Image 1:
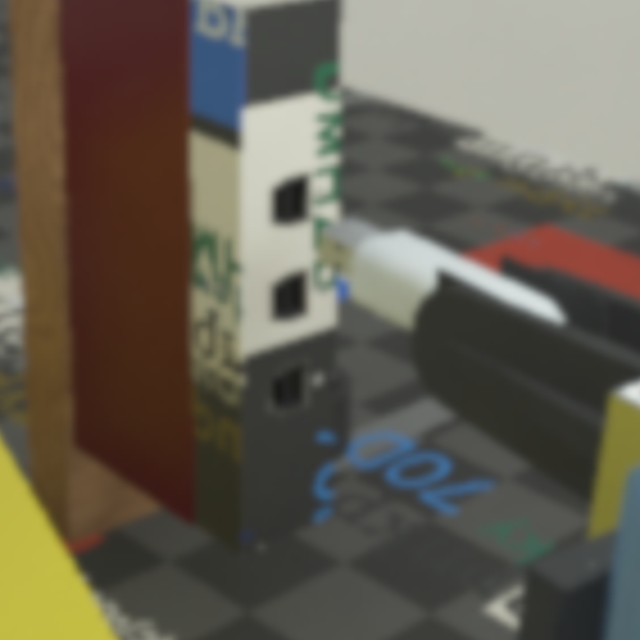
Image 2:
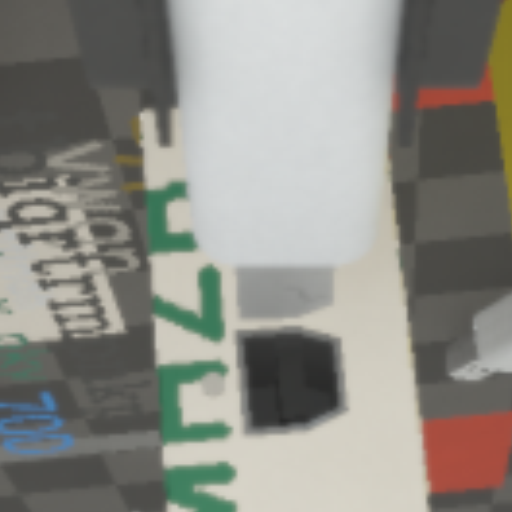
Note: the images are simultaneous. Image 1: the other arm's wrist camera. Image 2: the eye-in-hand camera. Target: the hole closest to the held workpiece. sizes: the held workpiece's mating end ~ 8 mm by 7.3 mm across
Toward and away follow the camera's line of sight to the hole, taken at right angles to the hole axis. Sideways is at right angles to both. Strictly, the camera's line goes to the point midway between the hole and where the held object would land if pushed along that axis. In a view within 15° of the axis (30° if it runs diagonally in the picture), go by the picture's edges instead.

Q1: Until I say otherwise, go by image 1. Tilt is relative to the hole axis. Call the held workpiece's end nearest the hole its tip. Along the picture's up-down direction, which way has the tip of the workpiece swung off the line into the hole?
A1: Upward
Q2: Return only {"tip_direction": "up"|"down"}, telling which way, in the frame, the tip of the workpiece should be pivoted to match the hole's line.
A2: {"tip_direction": "down"}
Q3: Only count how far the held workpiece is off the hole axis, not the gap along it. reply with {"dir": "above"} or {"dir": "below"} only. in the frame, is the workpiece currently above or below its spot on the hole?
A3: {"dir": "below"}
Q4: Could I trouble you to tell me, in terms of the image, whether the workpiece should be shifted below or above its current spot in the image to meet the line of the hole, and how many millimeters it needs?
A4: Above, 3 mm
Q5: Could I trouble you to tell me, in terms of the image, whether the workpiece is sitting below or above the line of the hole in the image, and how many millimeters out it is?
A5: Below, 3 mm
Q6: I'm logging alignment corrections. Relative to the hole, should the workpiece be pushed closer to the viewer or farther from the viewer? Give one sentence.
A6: It should be pushed closer to the viewer.
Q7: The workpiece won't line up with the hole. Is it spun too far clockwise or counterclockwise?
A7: It's spun 5° too far clockwise.
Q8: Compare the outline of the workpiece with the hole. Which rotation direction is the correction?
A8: Counterclockwise
